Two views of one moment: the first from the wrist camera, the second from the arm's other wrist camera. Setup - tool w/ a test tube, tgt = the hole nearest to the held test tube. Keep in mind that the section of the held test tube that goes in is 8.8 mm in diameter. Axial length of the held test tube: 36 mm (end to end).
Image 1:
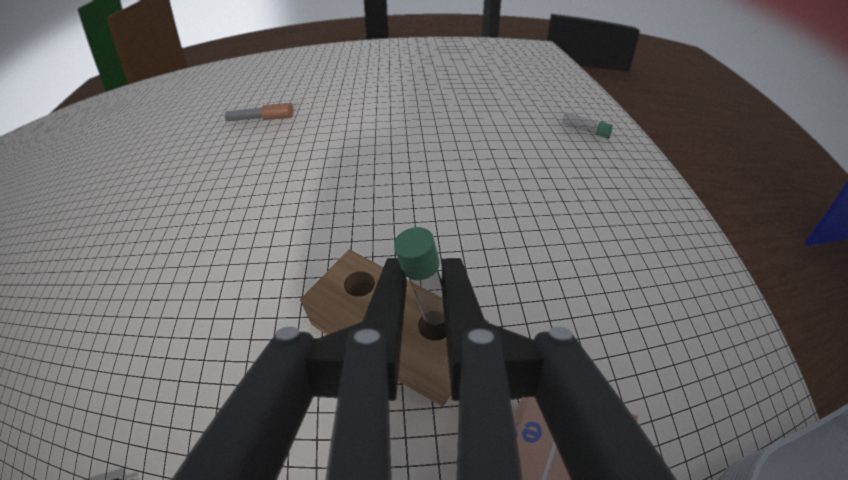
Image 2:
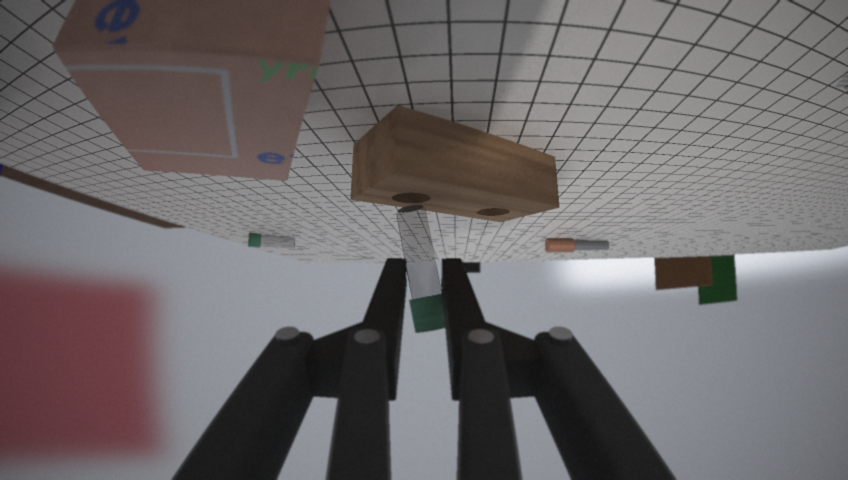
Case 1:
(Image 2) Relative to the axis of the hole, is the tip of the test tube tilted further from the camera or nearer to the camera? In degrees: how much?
0 deg
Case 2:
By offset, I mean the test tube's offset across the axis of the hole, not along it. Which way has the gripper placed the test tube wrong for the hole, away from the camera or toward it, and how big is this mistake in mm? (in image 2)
Away from the camera, 2.9 mm.
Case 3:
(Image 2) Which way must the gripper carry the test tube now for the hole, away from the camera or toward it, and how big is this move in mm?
Toward the camera, 2.9 mm.
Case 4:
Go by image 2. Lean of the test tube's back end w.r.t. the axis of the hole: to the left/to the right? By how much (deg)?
11 deg right
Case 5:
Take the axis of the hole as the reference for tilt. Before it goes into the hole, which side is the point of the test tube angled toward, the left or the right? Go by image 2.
It's angled toward the left.
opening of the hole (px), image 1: (435, 325)
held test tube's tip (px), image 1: (436, 314)
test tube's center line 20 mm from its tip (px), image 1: (424, 278)
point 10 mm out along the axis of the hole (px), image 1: (435, 309)
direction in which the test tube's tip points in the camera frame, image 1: [0.19, 0.67, 0.72]
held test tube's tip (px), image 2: (410, 208)
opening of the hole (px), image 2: (411, 198)
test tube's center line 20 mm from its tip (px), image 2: (423, 275)
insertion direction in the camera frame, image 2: [0.00, -0.99, 0.16]
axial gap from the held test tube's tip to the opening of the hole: 2.5 mm
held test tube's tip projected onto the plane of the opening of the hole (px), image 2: (410, 200)
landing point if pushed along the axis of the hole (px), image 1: (436, 317)
